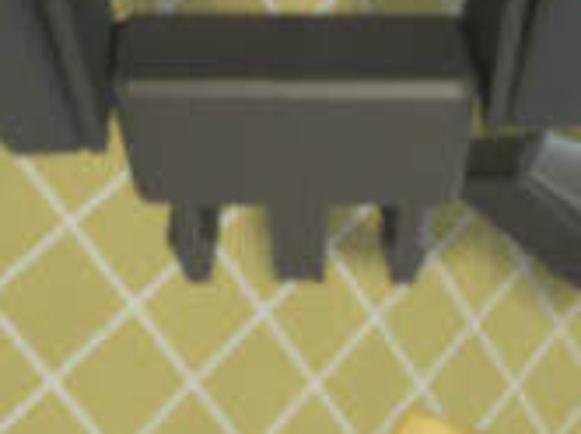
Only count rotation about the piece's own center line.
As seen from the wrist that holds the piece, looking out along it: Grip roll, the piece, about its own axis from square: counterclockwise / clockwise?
Clockwise
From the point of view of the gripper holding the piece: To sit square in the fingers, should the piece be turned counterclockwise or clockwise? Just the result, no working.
Counterclockwise
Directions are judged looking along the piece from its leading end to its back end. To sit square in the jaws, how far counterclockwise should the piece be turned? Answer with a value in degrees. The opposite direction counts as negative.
-4.1
